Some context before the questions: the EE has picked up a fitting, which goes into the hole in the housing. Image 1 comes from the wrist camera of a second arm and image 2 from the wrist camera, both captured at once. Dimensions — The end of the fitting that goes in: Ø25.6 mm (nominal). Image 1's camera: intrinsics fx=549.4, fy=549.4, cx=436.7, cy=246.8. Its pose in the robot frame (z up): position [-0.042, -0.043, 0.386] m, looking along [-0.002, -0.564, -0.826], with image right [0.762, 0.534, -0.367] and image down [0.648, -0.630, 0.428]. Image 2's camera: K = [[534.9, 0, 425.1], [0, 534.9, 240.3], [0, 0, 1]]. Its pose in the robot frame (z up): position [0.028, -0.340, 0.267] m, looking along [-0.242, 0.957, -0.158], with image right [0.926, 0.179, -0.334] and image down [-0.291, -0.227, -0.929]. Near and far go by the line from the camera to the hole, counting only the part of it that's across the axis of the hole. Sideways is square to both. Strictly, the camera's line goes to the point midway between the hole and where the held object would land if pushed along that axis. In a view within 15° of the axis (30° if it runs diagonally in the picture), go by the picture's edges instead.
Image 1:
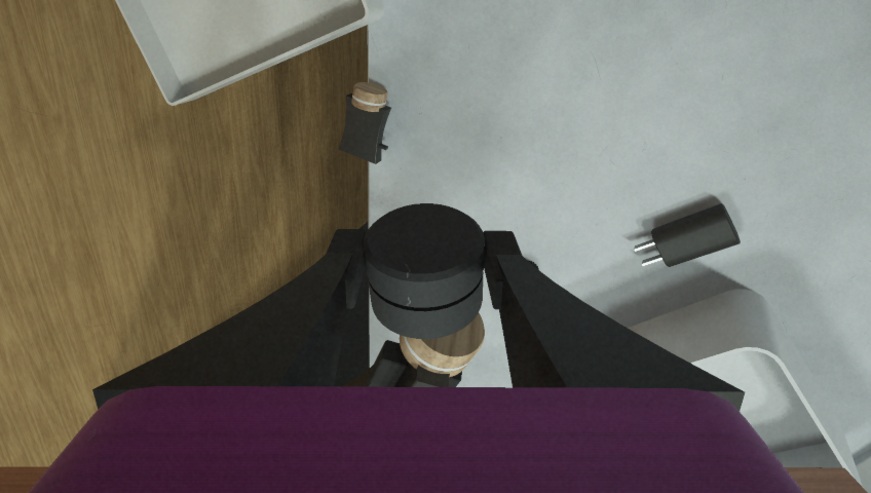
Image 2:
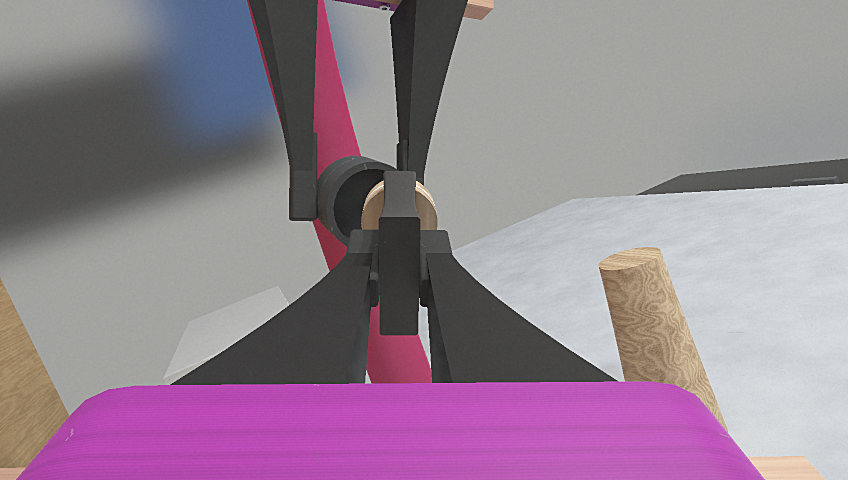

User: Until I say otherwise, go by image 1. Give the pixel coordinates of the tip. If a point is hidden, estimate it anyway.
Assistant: (449, 322)
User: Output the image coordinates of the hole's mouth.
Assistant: (426, 296)
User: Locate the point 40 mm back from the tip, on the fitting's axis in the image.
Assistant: (413, 377)
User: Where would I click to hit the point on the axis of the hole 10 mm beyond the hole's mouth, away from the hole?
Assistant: (428, 318)
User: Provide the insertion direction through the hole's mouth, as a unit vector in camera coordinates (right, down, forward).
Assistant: [-0.03, -0.76, -0.64]
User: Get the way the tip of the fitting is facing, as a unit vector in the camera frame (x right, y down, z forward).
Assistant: [0.32, -0.61, -0.72]
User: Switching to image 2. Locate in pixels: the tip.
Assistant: (399, 210)
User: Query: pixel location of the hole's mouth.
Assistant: (372, 208)
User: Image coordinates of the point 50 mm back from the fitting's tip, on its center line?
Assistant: (399, 270)
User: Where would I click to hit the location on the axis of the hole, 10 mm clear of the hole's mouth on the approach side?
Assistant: (381, 213)
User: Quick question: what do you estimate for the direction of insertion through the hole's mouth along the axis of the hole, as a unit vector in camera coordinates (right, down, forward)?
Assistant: [-0.40, -0.24, 0.89]
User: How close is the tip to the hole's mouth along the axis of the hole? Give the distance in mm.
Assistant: 11 mm
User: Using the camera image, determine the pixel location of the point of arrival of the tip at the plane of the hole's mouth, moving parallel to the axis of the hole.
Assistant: (389, 205)
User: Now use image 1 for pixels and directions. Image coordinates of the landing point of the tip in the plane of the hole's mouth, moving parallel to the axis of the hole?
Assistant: (448, 298)
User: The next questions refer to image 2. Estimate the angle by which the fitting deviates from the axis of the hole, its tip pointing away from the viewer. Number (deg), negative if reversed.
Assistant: +14.2
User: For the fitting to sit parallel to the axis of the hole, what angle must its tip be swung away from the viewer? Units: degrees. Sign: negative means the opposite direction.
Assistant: -14.2
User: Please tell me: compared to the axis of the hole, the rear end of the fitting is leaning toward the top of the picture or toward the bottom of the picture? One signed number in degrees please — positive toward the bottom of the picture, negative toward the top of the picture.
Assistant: +17.2
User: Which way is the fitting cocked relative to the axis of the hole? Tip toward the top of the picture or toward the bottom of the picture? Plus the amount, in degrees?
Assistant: up, 17.2°
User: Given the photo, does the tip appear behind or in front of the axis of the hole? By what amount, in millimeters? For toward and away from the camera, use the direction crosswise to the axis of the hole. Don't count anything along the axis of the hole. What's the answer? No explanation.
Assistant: behind, 5 mm
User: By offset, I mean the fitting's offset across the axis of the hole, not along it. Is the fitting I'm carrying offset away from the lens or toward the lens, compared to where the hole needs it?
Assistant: It's offset away from the lens.
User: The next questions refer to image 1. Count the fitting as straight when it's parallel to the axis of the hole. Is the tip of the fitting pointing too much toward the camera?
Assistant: Yes
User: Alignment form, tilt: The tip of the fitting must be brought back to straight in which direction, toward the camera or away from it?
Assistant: The tip must be brought back 10.3° away from the camera.
